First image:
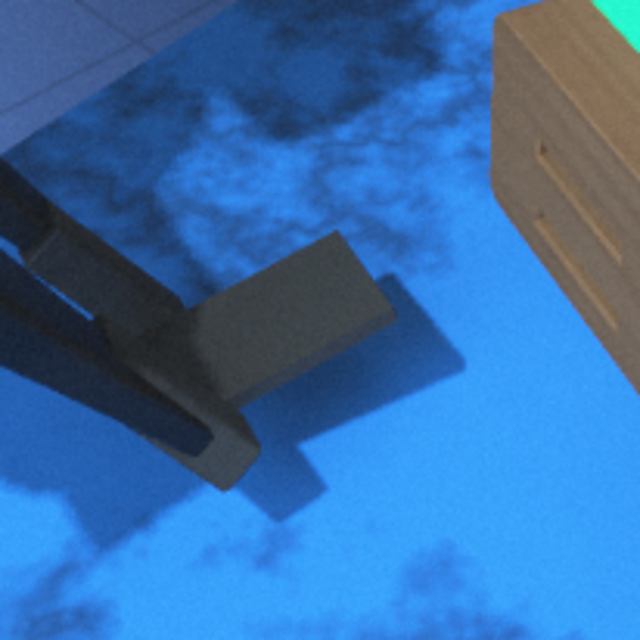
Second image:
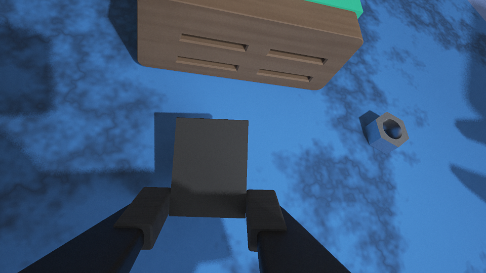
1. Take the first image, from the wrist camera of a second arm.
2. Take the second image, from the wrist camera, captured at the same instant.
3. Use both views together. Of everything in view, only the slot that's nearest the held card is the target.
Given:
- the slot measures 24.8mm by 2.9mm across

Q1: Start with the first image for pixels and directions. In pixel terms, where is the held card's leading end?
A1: (367, 272)
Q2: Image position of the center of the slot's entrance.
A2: (576, 198)
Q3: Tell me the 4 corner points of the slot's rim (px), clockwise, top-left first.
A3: (537, 140), (619, 244), (618, 260), (536, 155)
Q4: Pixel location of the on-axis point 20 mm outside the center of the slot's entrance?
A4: (451, 241)
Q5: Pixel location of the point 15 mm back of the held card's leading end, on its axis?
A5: (267, 327)
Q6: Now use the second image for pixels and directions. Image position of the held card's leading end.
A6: (212, 119)
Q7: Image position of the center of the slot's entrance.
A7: (214, 43)
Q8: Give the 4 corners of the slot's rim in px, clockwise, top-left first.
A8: (181, 34), (246, 45), (244, 50), (180, 40)
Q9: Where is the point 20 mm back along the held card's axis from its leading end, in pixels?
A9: (209, 179)
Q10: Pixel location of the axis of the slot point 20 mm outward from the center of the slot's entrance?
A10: (214, 87)
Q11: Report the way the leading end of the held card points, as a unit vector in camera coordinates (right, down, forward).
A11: [0.03, -0.98, 0.20]
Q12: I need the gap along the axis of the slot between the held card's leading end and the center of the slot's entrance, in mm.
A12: 32.4
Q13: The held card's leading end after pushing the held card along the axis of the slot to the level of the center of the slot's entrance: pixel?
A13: (212, 44)
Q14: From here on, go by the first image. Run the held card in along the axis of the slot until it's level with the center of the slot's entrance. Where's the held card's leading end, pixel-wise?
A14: (574, 200)
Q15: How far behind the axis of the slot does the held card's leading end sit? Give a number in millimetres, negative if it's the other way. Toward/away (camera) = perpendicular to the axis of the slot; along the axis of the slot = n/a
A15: 1.0
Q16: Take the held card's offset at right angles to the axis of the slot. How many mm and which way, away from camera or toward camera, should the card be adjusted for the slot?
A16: 1.0 mm toward the camera.
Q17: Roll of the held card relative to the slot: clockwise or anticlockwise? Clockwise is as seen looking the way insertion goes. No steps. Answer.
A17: anticlockwise
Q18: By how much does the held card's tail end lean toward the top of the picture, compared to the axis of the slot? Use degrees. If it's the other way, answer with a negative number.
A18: -10
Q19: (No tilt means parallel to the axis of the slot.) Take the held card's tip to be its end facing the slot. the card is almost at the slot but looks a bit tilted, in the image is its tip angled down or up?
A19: its tip is angled up.
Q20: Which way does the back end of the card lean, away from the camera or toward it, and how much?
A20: Away from the camera, 10 degrees.
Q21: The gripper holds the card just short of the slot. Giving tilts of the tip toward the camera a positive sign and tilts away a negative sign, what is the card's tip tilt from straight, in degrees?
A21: +10°
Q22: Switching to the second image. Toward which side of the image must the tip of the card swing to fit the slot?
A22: Left
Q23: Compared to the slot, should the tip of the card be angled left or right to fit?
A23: Left.
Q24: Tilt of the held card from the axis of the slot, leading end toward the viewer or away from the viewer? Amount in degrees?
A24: 14° toward
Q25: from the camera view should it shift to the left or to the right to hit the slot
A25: to the right
